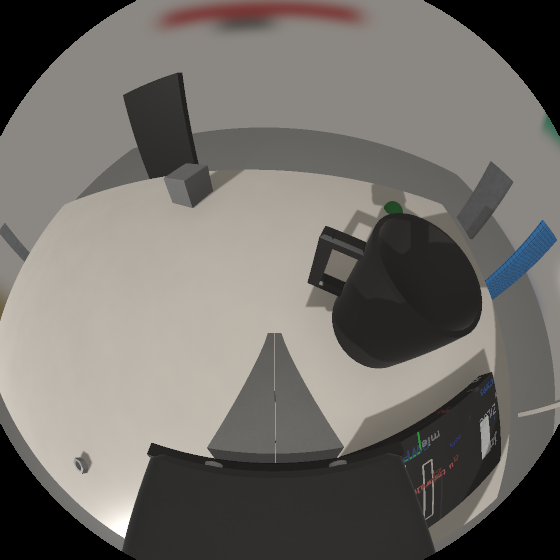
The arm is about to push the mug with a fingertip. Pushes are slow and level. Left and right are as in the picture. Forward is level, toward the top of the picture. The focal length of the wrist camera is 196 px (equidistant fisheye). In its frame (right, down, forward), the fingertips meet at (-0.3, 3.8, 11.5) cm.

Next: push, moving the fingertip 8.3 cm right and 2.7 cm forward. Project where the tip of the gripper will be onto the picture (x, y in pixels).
(386, 300)

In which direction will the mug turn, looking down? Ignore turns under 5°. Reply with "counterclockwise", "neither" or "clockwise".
neither
